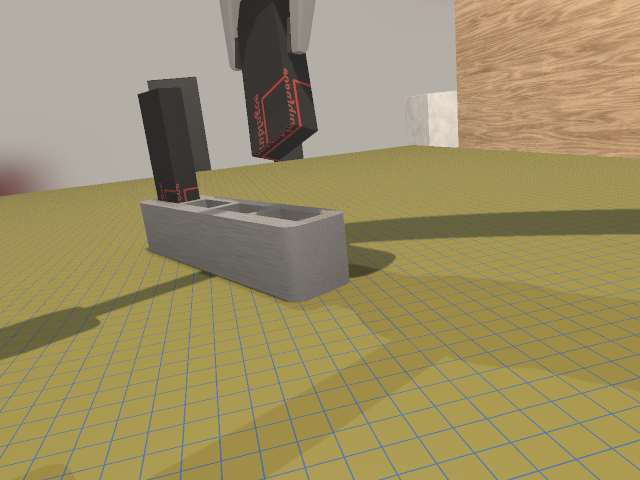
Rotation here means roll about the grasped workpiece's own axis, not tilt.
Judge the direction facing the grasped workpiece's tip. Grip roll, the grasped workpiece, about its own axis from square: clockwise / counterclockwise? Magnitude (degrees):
4 deg counterclockwise

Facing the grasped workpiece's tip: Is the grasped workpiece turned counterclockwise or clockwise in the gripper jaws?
counterclockwise

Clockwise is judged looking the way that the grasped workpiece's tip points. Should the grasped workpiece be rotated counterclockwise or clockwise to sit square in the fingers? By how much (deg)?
4 deg counterclockwise
